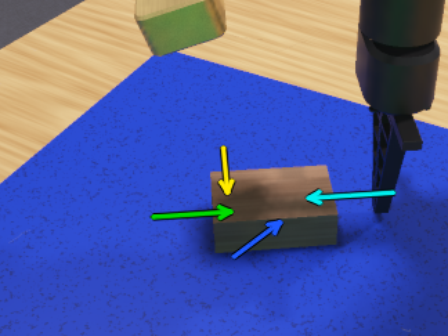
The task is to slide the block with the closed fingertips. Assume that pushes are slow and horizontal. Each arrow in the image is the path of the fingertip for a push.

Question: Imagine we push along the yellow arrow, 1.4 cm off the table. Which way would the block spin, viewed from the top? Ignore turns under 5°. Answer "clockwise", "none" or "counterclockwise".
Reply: counterclockwise
